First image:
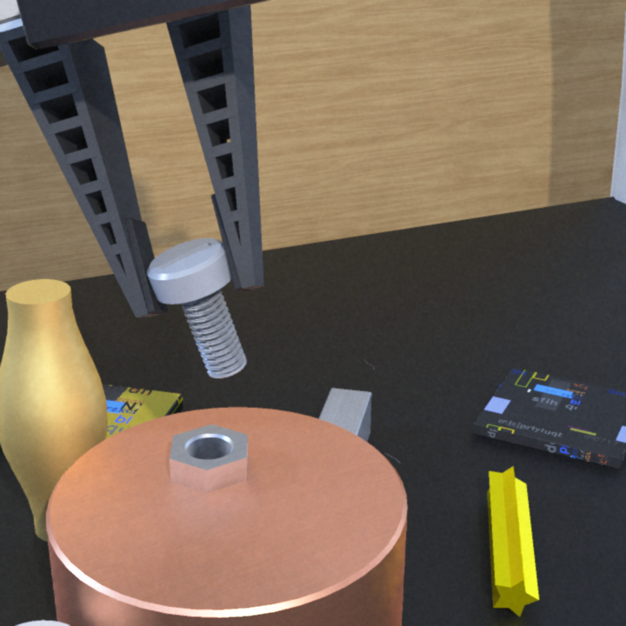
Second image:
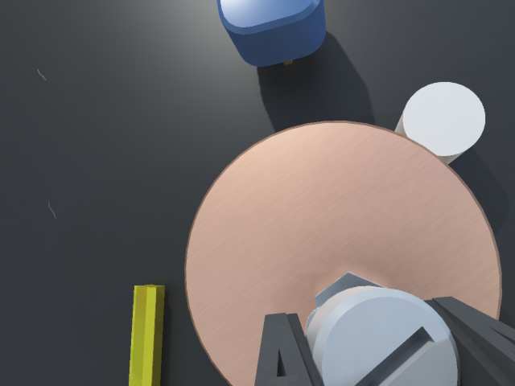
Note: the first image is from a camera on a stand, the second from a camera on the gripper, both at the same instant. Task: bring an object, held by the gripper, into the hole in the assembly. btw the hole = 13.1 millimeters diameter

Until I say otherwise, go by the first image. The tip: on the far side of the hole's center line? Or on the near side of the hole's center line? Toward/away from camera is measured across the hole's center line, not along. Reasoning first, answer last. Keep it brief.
Tip at x=227, y=367, hole at x=209, y=446
Gap along the axis ≈ 27.5 mm
Pushed straight in, it lands at x=230, y=450
Its miss has a component of 4.7 px to the near side
Scale that way ≈ 1.78 px/mm
Offset = 4.7 / 1.78 = 2.6 mm
Answer: Near side

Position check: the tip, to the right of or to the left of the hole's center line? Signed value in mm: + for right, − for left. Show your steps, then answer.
Tip at x=227, y=367, hole at x=209, y=446
Gap along the axis ≈ 27.5 mm
Pushed straight in, it lands at x=230, y=450
Its miss has a component of 21.0 px right
Scale that way ≈ 3.38 px/mm
Offset = 21.0 / 3.38 = 6.2 mm
Answer: 6.2

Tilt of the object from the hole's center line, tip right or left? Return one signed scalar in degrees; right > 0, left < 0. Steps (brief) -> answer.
Tip at x=227, y=367
30 mm back along its center line: x=192, y=276
If it were straight, that would be at x=224, y=270
The difference has a component of 31.9 px left
At about 3.67 px/mm, that's 31.9 / 3.67 = 8.7 mm
Its back end leans asin(8.7 / 30) = 17° that way, so its tip points right
Answer: 17
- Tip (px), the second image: x=329, y=329
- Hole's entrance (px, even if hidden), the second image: x=355, y=315
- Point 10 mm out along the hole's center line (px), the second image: x=355, y=322
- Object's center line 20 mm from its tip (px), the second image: x=355, y=346
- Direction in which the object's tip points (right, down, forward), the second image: [-0.07, 0.19, 0.98]
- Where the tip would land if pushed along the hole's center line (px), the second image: x=332, y=310

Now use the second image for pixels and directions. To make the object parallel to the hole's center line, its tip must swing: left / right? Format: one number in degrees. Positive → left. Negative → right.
-16
